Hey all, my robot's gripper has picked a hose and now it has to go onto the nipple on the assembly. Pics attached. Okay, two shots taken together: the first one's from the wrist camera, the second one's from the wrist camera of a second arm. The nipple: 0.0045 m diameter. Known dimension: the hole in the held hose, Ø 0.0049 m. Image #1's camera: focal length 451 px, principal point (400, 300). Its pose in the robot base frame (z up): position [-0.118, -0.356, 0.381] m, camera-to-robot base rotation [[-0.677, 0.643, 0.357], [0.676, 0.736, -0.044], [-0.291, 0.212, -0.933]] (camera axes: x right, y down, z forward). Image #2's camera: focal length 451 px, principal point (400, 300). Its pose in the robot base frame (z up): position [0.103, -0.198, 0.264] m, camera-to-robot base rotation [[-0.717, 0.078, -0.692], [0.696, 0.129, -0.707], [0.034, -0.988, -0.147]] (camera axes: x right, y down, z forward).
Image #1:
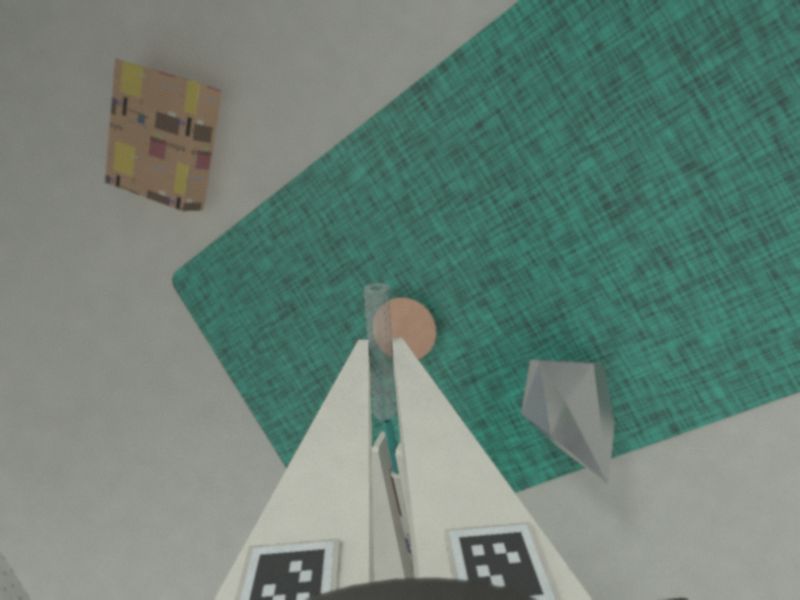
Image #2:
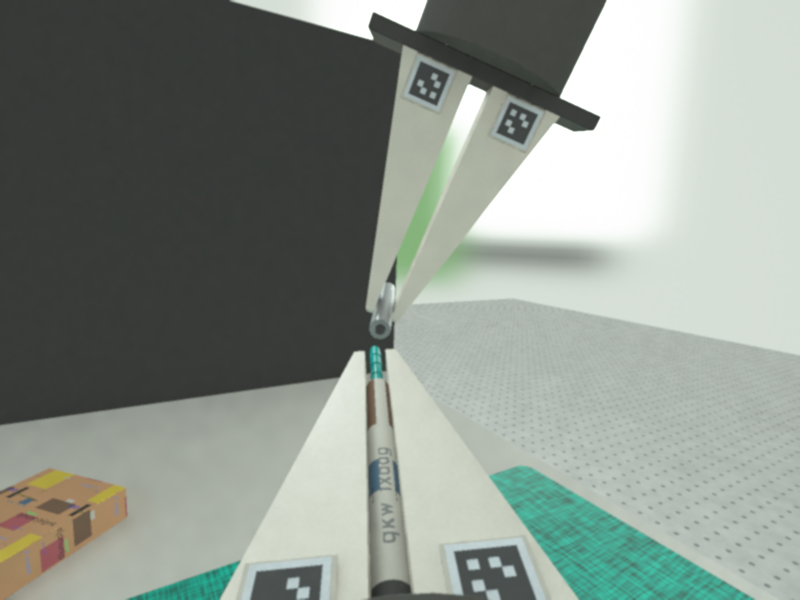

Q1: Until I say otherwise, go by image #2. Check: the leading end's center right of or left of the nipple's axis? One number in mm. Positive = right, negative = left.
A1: 2.7
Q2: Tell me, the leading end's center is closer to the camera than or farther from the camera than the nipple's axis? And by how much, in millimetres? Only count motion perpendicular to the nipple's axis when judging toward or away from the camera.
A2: closer, 5.0 mm
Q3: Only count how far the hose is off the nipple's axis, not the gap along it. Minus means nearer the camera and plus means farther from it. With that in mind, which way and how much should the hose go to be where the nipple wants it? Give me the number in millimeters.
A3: +5.0 mm
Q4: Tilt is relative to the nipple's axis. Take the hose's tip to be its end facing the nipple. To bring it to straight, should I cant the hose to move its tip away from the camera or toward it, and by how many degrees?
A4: Tip away from the camera, 4°
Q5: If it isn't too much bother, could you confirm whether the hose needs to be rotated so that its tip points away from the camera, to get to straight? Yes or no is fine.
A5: Yes
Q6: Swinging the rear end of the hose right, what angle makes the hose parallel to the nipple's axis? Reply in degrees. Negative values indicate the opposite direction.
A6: -6
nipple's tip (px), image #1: (387, 420)
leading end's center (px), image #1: (384, 413)
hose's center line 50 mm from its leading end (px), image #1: (377, 298)
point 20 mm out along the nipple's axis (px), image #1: (378, 381)
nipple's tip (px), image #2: (375, 349)
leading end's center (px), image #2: (380, 329)
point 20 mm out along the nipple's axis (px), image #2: (373, 328)
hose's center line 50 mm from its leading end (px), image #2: (386, 292)
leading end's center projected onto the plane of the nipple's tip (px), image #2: (380, 338)
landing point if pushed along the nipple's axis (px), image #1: (388, 429)
